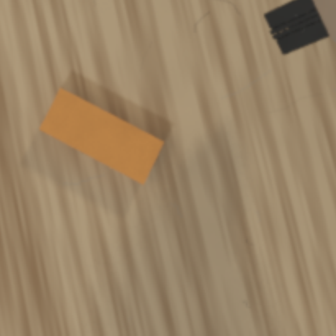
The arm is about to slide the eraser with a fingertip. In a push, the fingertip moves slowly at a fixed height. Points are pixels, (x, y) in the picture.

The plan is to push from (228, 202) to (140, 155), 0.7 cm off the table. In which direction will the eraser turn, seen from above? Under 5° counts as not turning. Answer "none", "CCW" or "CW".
none
